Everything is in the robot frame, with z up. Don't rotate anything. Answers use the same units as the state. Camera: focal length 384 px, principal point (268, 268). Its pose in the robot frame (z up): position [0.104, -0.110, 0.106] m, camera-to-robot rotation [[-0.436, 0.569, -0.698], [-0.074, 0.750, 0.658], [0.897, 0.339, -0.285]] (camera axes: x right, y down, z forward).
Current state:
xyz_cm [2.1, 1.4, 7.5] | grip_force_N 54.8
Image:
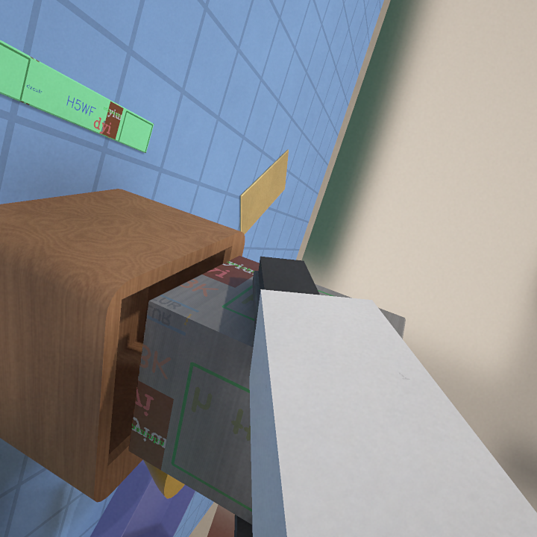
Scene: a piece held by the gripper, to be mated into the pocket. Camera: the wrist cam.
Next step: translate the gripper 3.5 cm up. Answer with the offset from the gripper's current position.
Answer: [0.0, 0.0, 3.5]
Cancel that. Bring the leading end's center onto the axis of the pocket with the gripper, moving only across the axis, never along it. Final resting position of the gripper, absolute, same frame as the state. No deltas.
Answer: [2.1, 1.9, 7.5]
